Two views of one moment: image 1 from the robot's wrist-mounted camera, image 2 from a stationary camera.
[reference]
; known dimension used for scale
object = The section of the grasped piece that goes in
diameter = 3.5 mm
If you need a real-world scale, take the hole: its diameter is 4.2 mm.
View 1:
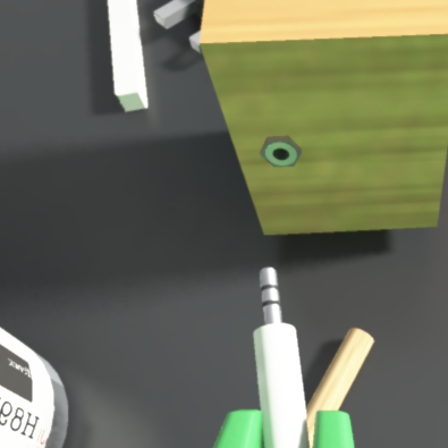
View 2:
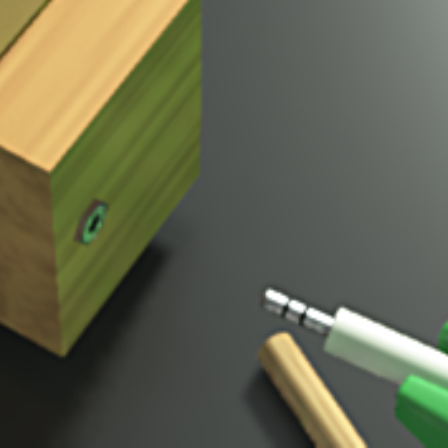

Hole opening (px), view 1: (281, 154)
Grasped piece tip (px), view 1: (267, 270)
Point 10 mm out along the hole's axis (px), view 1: (280, 185)
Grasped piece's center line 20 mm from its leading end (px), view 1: (277, 360)
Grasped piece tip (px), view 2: (263, 298)
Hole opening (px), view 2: (94, 223)
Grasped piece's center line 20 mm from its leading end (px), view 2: (363, 343)
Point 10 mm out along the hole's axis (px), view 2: (137, 247)
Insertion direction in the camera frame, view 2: [-0.84, -0.38, 0.38]
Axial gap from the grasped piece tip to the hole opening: 38.3 mm
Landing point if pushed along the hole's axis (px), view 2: (91, 206)
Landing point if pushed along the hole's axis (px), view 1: (273, 133)
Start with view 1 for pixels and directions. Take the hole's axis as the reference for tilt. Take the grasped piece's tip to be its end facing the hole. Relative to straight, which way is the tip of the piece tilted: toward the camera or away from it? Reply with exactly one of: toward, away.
toward
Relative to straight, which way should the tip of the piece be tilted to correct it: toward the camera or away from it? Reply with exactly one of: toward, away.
away
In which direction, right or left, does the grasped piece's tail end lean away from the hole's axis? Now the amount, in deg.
8 deg right
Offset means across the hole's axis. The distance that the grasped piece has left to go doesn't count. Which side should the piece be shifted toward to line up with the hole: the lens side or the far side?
the far side
